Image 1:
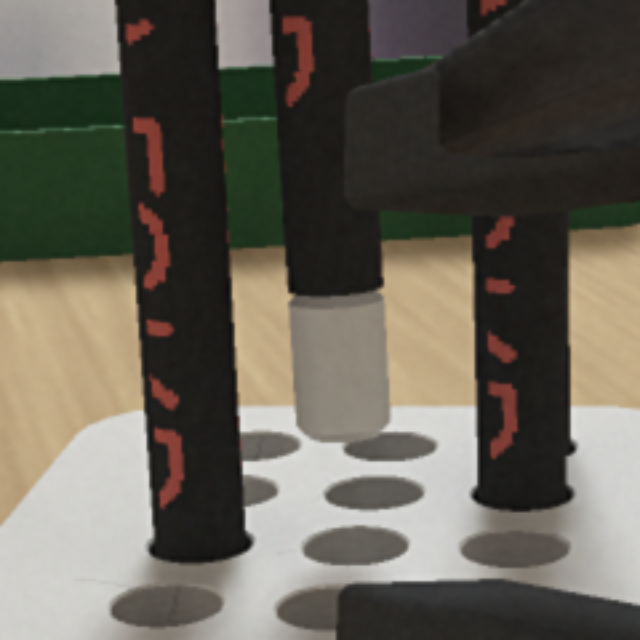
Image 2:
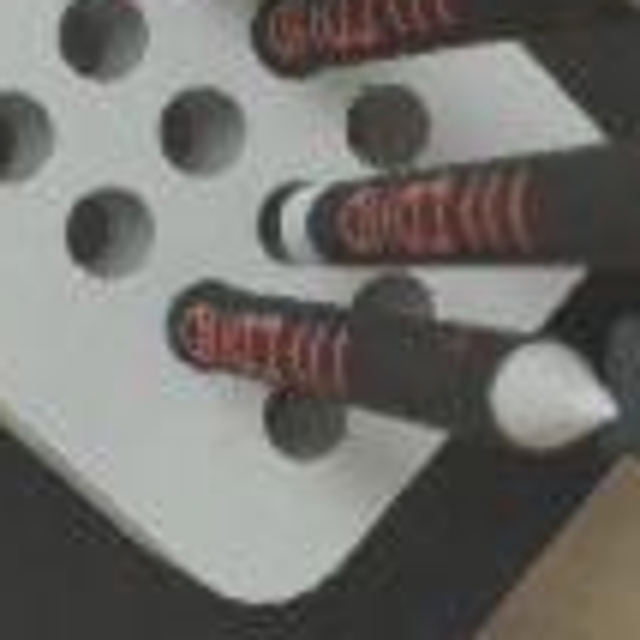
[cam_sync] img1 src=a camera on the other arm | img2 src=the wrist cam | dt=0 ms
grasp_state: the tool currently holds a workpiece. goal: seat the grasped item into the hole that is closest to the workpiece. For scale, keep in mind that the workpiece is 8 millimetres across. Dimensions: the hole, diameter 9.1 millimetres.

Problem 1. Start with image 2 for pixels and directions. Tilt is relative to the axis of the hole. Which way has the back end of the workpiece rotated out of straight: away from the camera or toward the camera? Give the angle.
Toward the camera, 4°
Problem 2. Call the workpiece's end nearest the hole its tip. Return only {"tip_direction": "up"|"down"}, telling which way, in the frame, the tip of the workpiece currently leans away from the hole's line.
{"tip_direction": "down"}
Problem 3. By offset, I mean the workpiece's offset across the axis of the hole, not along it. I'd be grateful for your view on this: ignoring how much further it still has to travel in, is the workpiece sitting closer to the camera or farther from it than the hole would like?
closer
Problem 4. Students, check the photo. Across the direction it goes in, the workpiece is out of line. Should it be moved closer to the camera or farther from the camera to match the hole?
Farther
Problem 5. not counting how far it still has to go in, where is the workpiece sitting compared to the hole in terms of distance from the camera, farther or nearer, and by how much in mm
nearer, 1.0 mm
